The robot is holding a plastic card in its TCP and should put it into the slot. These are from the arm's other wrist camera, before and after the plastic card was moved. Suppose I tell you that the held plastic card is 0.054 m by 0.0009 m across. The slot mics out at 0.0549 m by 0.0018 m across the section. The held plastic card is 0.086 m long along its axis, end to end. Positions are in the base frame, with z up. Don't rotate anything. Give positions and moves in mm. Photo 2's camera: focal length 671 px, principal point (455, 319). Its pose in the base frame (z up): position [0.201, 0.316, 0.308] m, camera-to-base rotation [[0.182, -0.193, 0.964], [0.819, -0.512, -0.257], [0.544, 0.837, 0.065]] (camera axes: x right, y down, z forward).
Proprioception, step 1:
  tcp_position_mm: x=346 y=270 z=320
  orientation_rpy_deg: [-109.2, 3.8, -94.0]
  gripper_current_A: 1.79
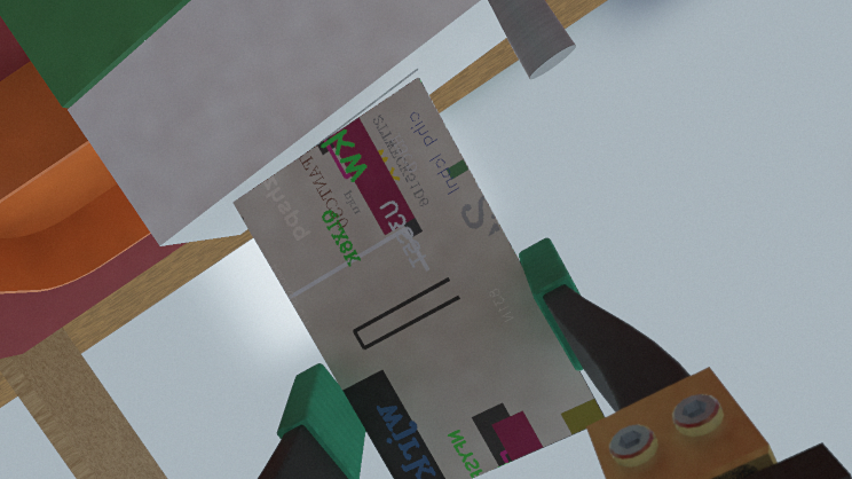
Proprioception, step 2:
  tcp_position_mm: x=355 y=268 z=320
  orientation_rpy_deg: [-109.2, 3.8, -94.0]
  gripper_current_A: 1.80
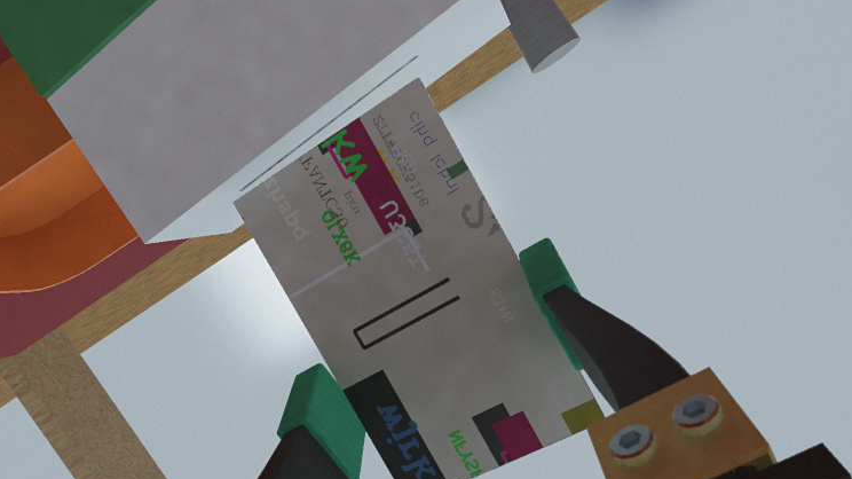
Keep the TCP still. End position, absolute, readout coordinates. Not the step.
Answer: x=355 y=268 z=320
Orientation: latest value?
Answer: [-109.2, 3.8, -94.0]
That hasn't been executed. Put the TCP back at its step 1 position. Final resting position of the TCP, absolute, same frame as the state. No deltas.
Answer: x=346 y=270 z=320
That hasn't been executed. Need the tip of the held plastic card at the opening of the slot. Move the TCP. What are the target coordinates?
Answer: x=363 y=269 z=315
